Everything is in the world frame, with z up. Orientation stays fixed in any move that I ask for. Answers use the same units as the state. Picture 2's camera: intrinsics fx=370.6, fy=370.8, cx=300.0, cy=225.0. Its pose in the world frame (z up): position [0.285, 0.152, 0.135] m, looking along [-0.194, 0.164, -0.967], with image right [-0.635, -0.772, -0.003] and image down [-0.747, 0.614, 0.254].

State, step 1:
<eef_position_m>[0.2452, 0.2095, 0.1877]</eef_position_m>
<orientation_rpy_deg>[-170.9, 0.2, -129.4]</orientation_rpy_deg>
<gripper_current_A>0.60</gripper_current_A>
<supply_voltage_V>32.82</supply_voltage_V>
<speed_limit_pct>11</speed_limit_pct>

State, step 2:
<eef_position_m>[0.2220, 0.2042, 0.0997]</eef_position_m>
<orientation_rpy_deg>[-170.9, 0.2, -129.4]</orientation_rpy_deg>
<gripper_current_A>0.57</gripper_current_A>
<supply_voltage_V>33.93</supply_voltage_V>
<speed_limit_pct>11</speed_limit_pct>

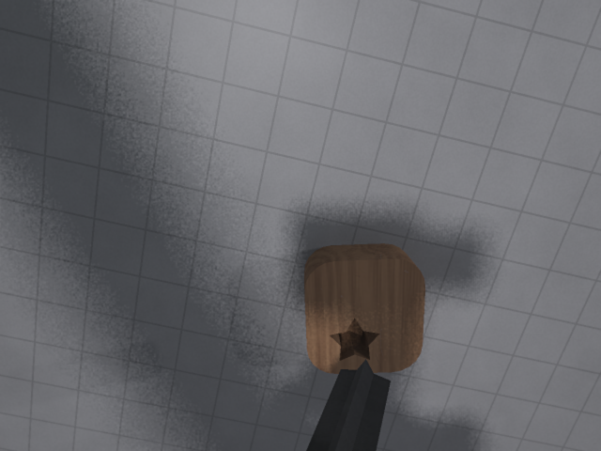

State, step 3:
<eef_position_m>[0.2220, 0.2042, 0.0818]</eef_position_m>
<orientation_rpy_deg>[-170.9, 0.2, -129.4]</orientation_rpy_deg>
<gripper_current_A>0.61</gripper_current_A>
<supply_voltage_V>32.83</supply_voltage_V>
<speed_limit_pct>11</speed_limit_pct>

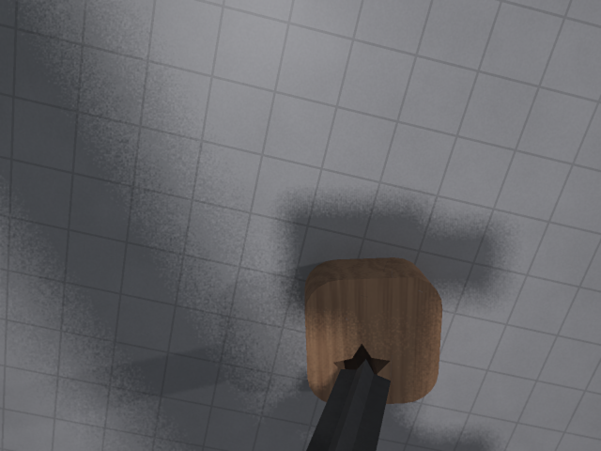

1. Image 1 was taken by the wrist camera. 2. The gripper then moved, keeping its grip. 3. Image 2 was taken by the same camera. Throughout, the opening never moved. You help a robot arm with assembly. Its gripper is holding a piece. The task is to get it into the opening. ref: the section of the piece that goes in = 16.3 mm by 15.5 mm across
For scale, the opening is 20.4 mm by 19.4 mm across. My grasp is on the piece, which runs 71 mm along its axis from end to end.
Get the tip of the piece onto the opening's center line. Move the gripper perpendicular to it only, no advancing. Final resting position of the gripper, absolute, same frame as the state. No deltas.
[0.2188, 0.2061, 0.0818]

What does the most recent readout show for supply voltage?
32.83 V

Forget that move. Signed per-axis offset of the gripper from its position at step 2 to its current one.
[0.0000, 0.0000, -0.0179]
